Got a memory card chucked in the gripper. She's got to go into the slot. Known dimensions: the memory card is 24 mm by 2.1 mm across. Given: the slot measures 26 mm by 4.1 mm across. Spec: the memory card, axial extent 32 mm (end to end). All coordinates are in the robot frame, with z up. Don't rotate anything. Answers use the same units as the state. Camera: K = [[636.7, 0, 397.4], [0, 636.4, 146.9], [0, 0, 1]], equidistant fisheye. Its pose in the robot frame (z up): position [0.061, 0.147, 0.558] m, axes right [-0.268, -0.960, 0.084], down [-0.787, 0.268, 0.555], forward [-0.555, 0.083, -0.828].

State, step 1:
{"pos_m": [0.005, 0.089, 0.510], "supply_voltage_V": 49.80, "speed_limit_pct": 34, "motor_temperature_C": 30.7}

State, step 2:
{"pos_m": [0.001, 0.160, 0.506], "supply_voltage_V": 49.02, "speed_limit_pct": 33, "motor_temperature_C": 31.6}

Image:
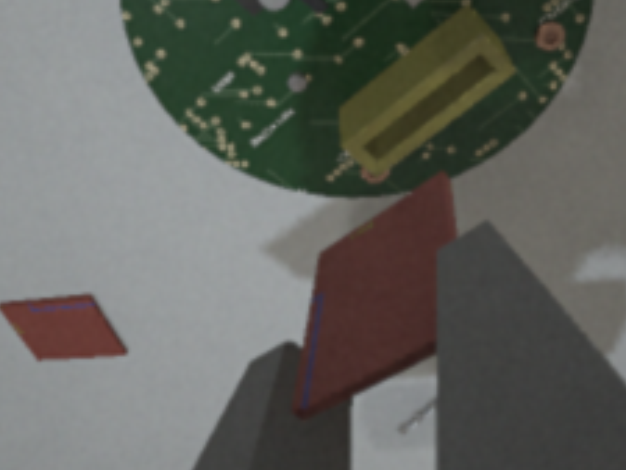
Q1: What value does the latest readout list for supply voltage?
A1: 49.02 V
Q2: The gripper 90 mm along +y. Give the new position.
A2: [0.001, 0.250, 0.506]
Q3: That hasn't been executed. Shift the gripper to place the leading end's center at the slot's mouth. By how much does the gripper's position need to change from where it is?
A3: [0.005, -0.010, -0.018]
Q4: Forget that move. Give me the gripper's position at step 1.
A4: [0.005, 0.089, 0.510]
